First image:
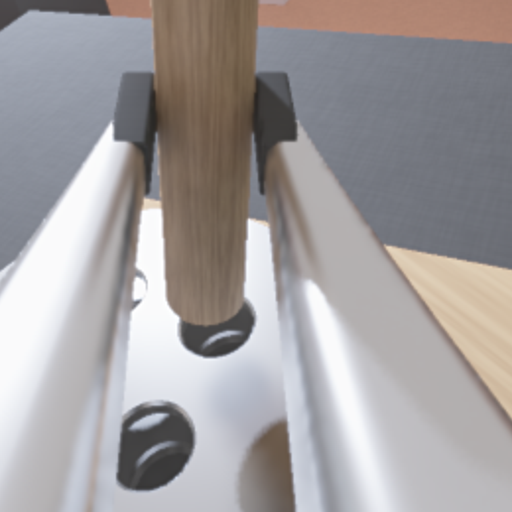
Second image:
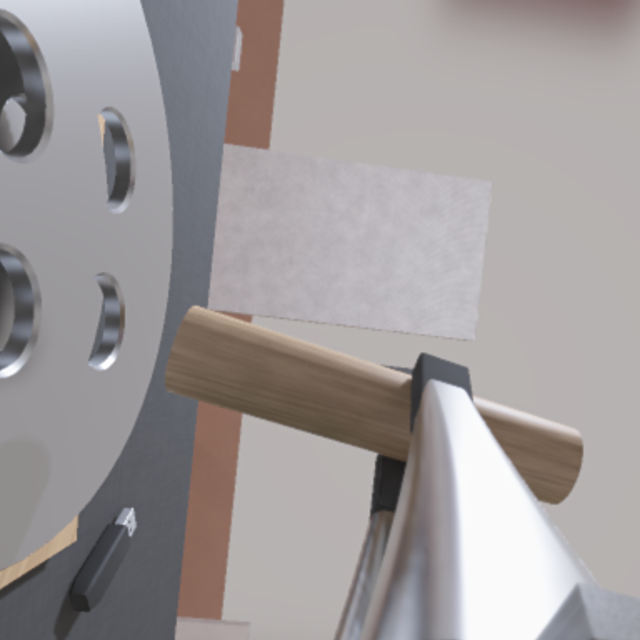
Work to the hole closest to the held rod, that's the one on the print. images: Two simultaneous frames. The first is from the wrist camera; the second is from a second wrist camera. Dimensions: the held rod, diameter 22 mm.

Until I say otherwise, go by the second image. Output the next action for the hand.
Tilt the held rod's back end 12° up in the image and 5° toward the camera, pivoting on its tip. Move the held rod 4.5 mm up in the image and 5.5 mm away from the camera. Then slide it straight in.
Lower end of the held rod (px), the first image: (204, 291)
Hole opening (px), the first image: (216, 322)
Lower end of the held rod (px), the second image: (182, 348)
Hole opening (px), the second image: (103, 321)
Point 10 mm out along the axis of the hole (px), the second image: (145, 326)
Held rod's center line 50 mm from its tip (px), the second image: (376, 408)
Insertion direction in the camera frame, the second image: [-0.99, -0.11, -0.09]
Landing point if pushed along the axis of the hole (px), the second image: (91, 338)
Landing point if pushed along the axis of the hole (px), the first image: (221, 341)
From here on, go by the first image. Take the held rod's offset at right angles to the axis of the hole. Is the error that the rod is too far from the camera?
No
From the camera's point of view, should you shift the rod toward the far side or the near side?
The far side
